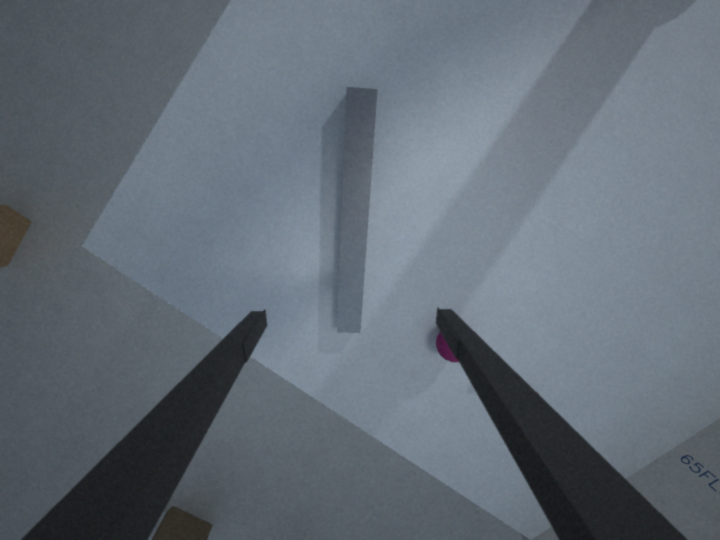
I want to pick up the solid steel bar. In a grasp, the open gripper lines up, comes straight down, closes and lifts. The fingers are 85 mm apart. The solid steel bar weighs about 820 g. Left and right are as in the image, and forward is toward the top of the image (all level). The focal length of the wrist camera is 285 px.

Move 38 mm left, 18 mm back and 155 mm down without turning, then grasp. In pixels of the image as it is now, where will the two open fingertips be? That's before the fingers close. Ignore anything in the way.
[273, 261] and [356, 261]

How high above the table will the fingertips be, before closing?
6 mm

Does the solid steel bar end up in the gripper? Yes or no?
No

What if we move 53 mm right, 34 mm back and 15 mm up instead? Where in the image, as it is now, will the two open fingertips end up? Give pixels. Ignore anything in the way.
[374, 392] and [545, 389]

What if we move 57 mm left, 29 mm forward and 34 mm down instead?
[176, 246] and [325, 245]

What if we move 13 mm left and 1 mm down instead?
[239, 316] and [409, 314]

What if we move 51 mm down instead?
[288, 280] and [414, 279]
